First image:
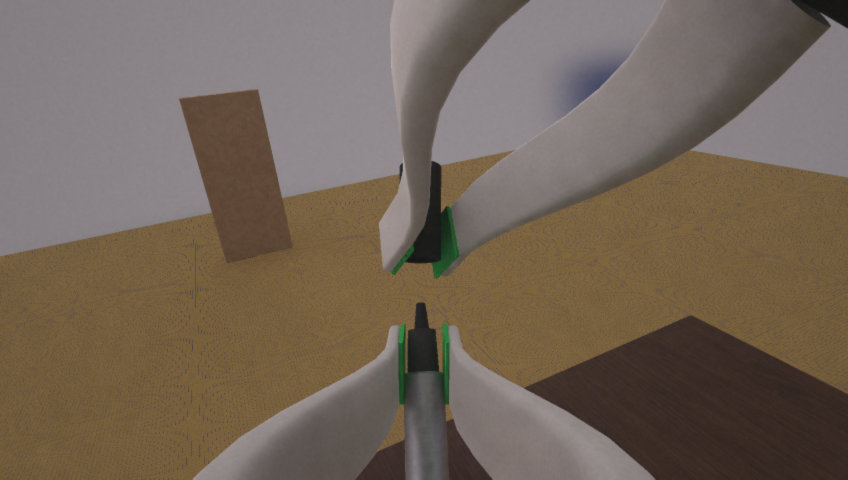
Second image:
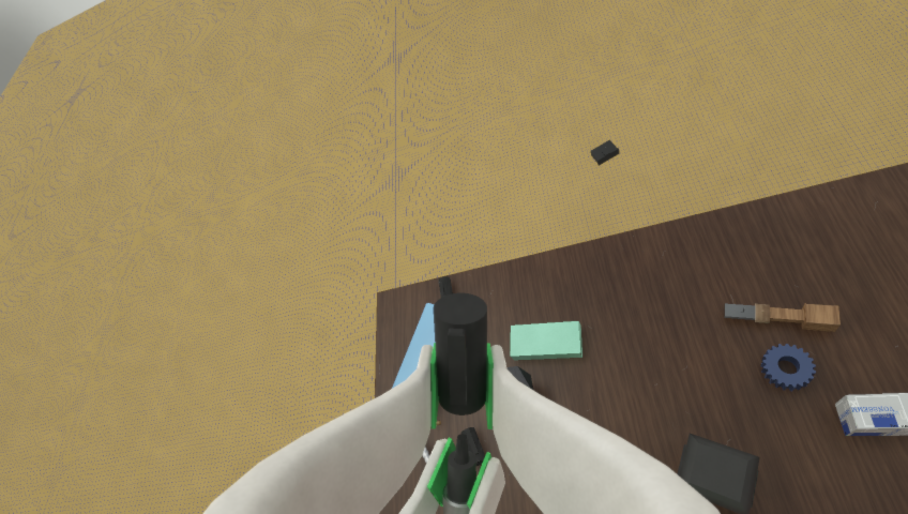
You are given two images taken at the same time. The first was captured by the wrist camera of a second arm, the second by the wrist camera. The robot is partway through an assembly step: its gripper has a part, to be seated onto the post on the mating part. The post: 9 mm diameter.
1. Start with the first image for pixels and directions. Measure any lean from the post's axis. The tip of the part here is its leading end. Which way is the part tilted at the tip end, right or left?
Left
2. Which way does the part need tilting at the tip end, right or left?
Right
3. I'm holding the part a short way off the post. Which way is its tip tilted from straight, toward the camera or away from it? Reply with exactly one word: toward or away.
away
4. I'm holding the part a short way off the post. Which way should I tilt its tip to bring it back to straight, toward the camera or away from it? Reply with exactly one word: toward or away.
toward
